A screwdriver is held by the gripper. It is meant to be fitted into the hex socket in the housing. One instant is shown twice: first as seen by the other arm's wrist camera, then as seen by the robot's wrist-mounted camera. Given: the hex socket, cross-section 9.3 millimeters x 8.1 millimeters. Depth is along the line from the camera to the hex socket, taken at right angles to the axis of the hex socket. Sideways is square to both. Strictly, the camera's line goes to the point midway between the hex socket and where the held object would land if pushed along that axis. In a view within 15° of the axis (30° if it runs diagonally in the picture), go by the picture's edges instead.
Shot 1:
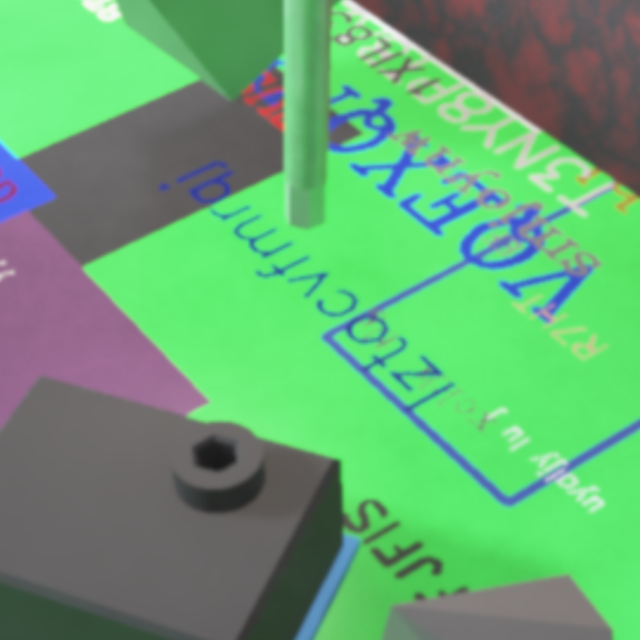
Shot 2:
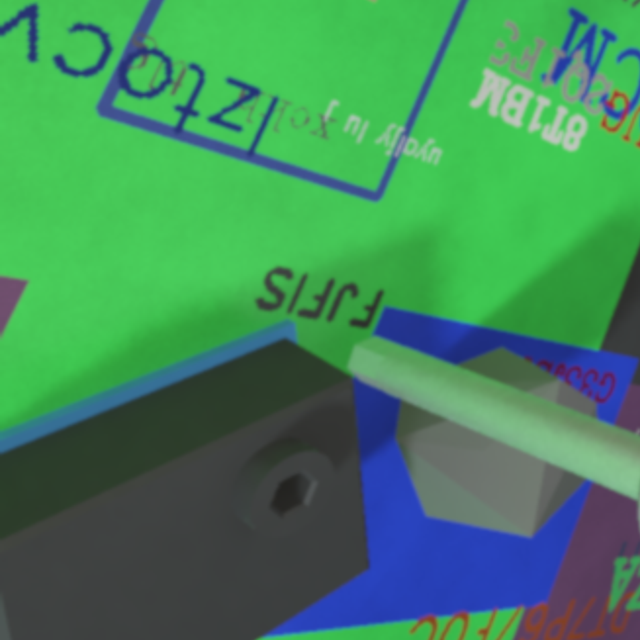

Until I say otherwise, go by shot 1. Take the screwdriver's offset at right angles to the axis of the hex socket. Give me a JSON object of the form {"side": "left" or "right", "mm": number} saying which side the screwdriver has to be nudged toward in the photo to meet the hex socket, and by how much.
{"side": "left", "mm": 22.0}
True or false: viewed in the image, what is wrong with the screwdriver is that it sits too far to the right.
True
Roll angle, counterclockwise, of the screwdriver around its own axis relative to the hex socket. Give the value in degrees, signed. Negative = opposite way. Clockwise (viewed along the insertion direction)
1
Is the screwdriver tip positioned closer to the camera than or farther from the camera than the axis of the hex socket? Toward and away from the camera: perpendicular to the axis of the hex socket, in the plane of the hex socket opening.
Farther
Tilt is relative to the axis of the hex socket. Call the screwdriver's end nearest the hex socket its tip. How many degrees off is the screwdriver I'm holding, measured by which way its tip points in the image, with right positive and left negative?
-3°
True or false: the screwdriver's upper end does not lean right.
false
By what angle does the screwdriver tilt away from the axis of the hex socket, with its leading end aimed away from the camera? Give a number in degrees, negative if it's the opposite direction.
-5
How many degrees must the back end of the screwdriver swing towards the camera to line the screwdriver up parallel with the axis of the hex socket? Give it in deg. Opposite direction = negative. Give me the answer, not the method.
5
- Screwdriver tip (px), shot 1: (305, 221)
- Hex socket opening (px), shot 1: (216, 453)
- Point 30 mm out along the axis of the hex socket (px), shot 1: (202, 345)
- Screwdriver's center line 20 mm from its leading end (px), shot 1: (306, 131)
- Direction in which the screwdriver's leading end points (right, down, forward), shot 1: [0.01, 0.67, 0.74]
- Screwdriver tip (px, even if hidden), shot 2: (366, 357)
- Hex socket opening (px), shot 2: (293, 494)
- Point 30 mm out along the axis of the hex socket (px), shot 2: (375, 554)
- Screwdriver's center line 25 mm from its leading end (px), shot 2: (447, 390)
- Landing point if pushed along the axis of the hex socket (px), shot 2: (287, 313)
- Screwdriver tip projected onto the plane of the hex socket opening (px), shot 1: (309, 322)
